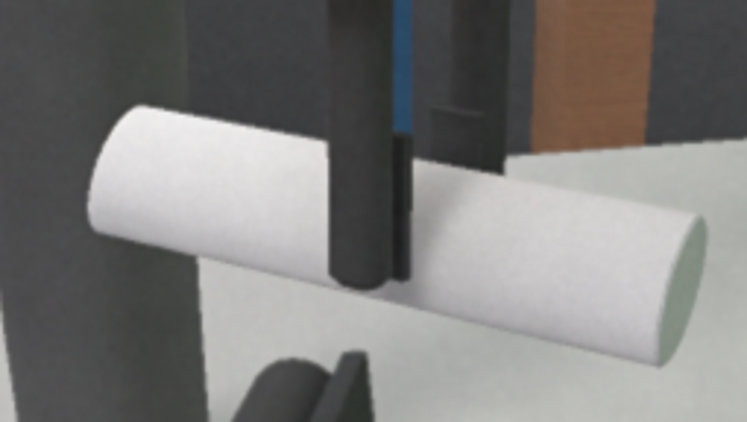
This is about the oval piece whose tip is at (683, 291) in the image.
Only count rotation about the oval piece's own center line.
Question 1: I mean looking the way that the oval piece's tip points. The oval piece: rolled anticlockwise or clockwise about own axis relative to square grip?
anticlockwise

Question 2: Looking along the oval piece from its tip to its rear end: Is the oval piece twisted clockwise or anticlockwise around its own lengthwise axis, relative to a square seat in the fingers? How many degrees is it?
clockwise, 32 deg
